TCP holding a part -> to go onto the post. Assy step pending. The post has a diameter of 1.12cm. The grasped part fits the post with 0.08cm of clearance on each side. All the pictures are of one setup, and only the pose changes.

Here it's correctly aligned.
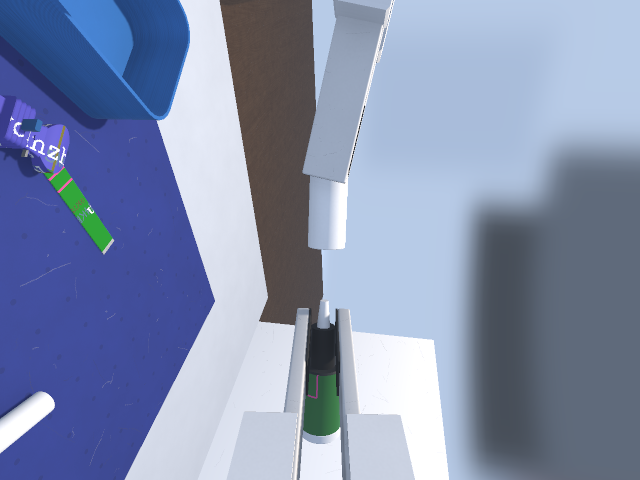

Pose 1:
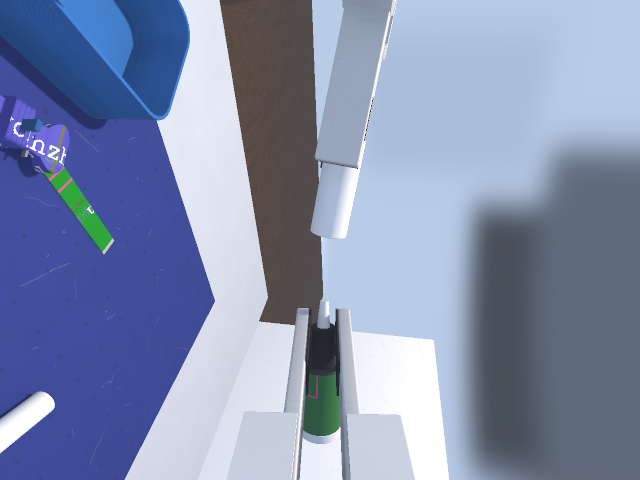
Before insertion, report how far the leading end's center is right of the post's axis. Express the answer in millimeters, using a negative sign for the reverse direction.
0
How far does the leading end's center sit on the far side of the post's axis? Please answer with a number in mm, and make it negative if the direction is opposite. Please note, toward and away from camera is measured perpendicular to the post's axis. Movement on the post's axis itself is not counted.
5
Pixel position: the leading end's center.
[328, 233]
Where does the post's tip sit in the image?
[324, 300]

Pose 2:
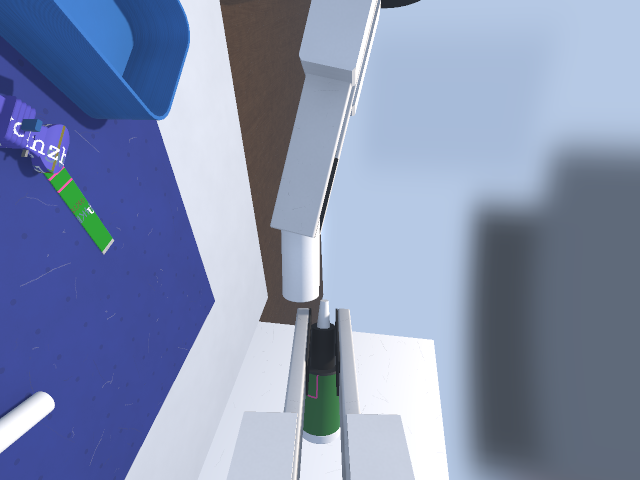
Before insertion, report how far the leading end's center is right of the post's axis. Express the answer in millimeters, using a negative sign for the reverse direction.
-10
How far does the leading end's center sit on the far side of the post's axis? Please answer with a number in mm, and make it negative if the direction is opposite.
0
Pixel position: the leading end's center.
[301, 294]
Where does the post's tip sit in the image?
[324, 300]

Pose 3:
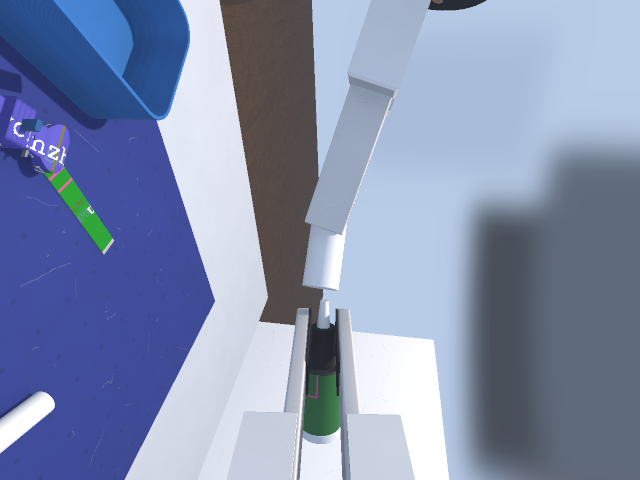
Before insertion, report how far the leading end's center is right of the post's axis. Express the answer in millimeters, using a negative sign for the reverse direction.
-2
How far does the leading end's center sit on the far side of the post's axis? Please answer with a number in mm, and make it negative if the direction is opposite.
1
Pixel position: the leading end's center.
[320, 288]
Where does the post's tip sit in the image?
[324, 300]

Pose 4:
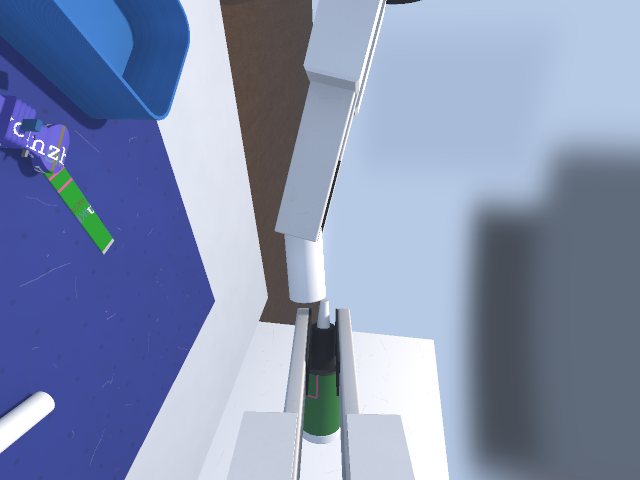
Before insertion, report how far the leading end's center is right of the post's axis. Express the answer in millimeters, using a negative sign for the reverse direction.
-7
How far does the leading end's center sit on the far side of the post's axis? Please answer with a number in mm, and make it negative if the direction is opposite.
1
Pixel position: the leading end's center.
[307, 296]
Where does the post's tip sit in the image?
[324, 300]

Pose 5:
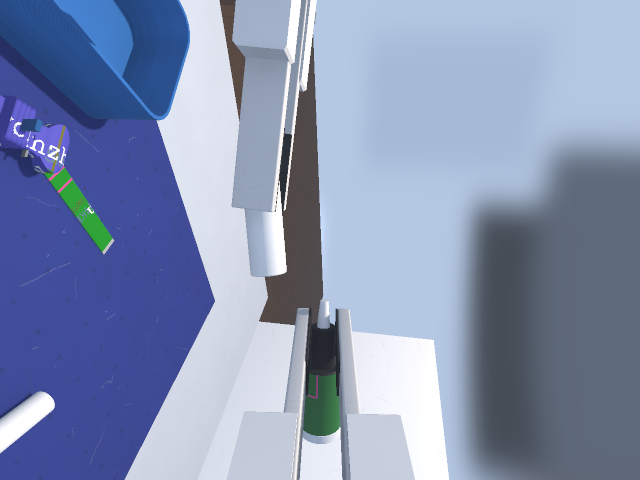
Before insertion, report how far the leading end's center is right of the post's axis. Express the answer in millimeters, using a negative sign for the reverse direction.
-24
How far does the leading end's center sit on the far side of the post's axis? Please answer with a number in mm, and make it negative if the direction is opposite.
5
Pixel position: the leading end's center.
[268, 273]
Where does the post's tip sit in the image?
[324, 300]

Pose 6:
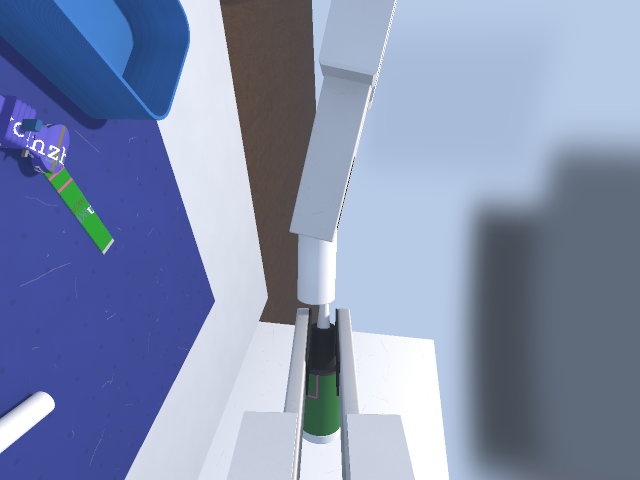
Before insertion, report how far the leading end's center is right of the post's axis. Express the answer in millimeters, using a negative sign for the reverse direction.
-4
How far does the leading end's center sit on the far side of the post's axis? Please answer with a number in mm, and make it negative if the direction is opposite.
-2
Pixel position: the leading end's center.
[316, 298]
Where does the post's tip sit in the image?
[324, 300]

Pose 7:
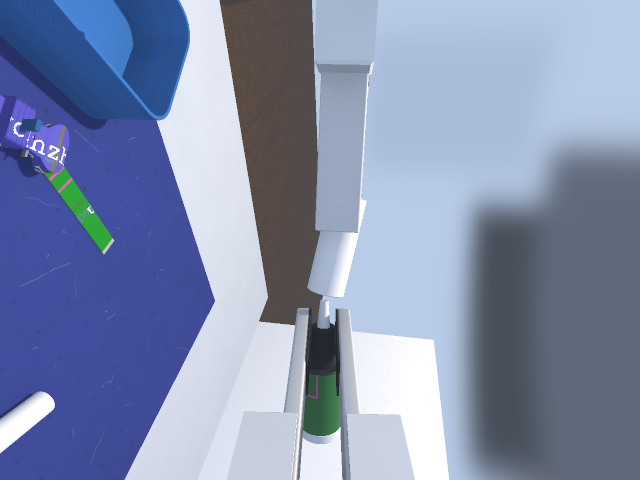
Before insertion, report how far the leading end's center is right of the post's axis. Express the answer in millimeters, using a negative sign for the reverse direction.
0
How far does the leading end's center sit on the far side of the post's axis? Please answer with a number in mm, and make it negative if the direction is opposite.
-2
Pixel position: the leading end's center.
[325, 291]
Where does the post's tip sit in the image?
[324, 300]
